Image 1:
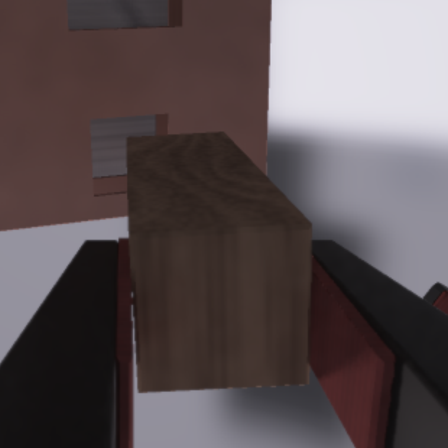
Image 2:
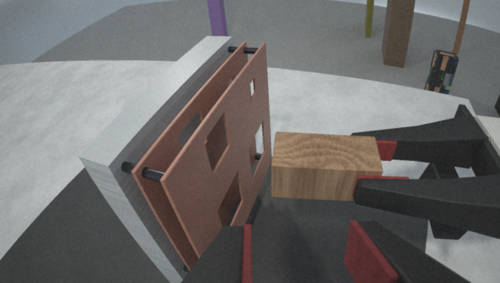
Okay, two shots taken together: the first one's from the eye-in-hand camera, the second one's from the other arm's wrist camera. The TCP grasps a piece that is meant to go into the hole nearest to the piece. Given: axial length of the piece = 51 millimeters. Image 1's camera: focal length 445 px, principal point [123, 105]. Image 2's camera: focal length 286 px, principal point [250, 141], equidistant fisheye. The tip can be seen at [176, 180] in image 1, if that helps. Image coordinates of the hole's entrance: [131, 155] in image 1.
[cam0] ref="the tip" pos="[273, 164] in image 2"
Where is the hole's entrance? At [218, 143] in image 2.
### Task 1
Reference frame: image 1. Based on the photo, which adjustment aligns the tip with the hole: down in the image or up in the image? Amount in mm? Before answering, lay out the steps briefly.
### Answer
Tip at [176, 180], hole at [131, 155]
Gap along the axis ≈ 31.9 mm
Pushed straight in, it lands at [145, 144]
Its miss has a component of 9.7 px up in the image
Scale that way ≈ 3.08 px/mm
Offset = 9.7 / 3.08 = 3.1 mm
Answer: down, 3.1 mm
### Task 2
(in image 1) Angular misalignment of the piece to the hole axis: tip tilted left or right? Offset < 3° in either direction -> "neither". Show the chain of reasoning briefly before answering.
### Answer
Tip at [176, 180]
50 mm back along its center line: [220, 307]
If it were straight, that would be at [289, 308]
The difference has a component of 66.8 px left
At about 6.96 px/mm, that's 66.8 / 6.96 = 9.6 mm
Its back end leans asin(9.6 / 50) = 11° that way, so its tip points right
Answer: right
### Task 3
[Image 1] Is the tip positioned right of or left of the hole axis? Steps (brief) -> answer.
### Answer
Tip at [176, 180], hole at [131, 155]
Gap along the axis ≈ 31.9 mm
Pushed straight in, it lands at [145, 144]
Its miss has a component of 13.8 px right
Scale that way ≈ 3.13 px/mm
Offset = 13.8 / 3.13 = 4.4 mm
Answer: right
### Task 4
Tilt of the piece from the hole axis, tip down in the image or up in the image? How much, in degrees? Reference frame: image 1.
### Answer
down, 1°
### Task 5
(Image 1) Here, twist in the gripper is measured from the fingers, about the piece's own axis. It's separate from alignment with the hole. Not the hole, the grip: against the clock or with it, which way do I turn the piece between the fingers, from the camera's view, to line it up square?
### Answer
with
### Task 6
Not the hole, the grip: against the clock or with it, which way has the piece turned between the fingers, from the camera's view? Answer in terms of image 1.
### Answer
against
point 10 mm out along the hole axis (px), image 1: [138, 165]
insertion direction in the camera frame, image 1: [-0.19, -0.19, 0.96]
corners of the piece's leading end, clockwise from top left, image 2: [275, 133], [275, 162], [271, 195], [271, 165]
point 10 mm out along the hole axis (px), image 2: [235, 146]
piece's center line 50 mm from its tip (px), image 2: [371, 169]
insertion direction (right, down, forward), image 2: [-0.94, -0.16, 0.30]
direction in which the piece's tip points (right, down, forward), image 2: [-0.99, -0.05, 0.15]
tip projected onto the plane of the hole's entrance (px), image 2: [215, 153]
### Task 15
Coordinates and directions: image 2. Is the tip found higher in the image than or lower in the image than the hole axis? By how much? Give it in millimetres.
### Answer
lower, 5.3 mm
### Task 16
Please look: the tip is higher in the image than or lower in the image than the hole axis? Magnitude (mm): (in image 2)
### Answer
lower, 5.3 mm
